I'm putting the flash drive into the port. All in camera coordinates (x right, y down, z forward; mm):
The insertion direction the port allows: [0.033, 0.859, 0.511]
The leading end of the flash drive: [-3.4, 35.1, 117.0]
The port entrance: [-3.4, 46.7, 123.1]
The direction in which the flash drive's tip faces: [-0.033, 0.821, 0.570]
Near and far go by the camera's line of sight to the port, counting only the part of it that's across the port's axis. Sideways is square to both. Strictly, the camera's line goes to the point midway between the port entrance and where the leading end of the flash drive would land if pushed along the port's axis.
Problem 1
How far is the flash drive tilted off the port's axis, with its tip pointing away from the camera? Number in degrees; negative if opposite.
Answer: +4
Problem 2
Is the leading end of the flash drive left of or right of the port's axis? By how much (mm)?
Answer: Right, 0.5 mm
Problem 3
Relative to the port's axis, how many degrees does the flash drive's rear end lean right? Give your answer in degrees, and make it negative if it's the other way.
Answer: +3
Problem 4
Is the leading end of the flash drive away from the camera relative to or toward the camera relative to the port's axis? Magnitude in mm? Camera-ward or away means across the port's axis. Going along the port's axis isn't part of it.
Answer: Away, 0.7 mm
